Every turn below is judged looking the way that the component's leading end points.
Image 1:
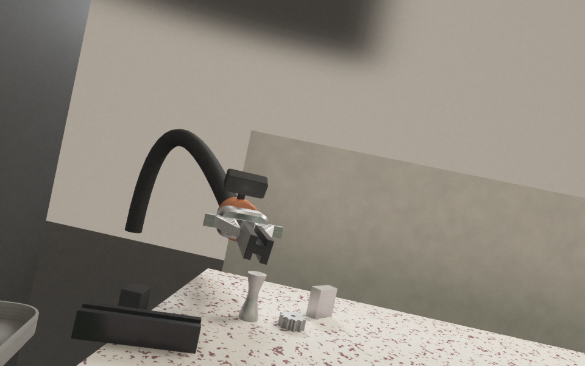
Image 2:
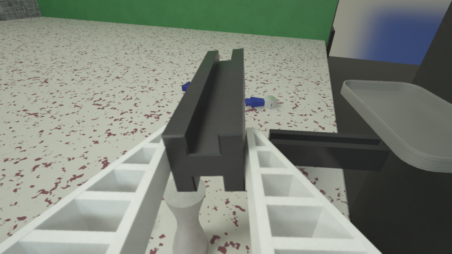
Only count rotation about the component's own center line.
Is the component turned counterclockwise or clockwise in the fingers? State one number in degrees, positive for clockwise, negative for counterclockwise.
-6

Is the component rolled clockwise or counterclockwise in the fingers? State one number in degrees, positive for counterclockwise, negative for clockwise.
6

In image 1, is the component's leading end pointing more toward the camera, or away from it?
toward
